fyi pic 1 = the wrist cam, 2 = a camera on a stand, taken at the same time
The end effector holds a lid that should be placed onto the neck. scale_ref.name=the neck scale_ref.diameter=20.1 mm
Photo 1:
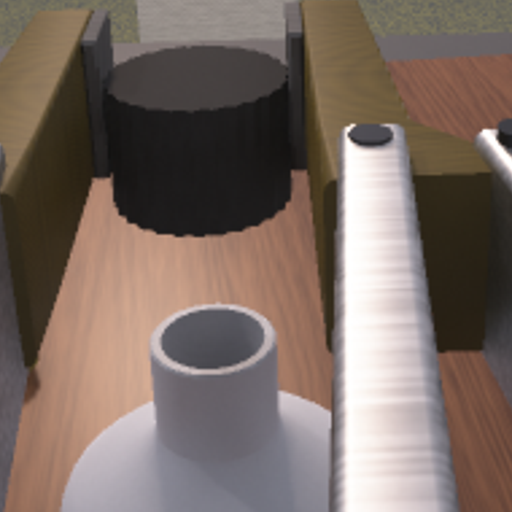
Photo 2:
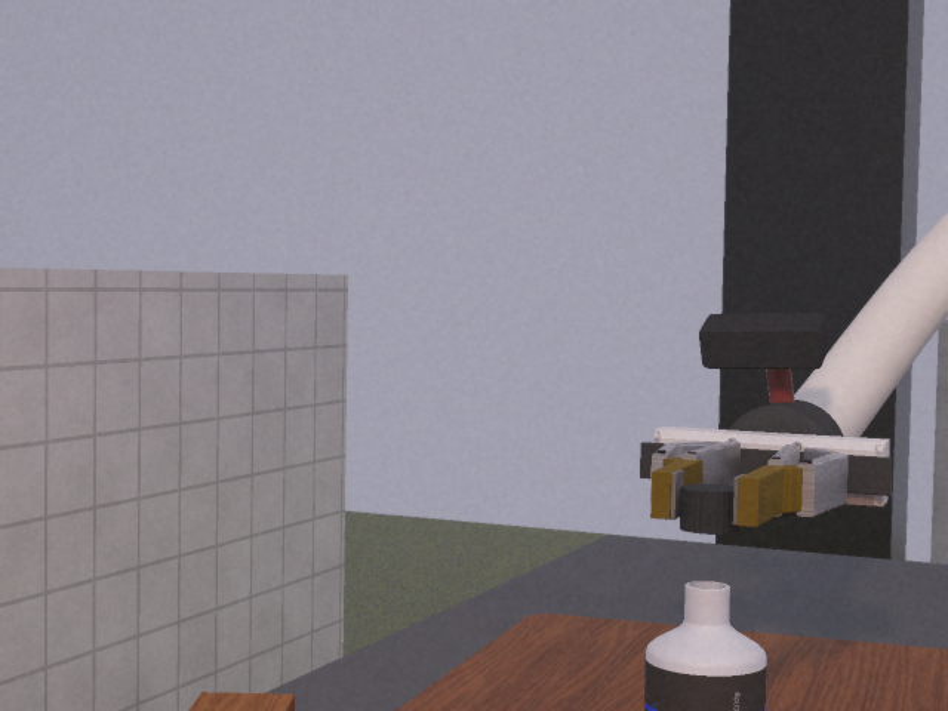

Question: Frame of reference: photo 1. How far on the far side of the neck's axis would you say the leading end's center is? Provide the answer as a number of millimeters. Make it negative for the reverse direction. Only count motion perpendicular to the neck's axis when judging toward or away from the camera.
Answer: 0.0
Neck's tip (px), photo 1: (212, 337)
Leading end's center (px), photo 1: (203, 193)
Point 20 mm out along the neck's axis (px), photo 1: (205, 225)
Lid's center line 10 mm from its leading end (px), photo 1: (199, 132)
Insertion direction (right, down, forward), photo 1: [0.03, 0.93, 0.38]
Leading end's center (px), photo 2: (709, 529)
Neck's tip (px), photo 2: (707, 585)
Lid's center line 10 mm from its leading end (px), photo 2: (709, 507)
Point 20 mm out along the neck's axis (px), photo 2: (708, 541)
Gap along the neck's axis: 25.4 mm
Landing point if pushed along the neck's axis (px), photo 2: (707, 585)
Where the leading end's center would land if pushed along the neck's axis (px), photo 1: (212, 337)
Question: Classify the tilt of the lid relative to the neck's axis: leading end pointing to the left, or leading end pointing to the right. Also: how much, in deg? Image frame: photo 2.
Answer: 0 degrees
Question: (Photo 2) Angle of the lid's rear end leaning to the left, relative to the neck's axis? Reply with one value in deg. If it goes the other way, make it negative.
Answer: 0
